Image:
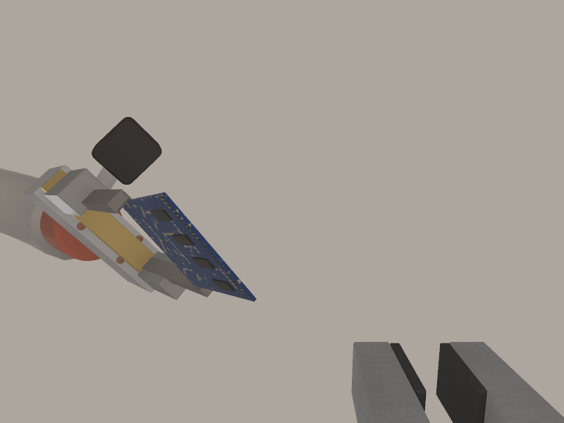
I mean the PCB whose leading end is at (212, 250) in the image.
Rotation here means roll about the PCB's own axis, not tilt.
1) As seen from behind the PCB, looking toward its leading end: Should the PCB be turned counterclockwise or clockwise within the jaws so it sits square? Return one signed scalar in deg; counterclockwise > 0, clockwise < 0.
-5
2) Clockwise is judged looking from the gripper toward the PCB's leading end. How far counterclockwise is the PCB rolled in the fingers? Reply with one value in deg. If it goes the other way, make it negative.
+5
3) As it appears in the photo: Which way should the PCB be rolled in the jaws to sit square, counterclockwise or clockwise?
counterclockwise
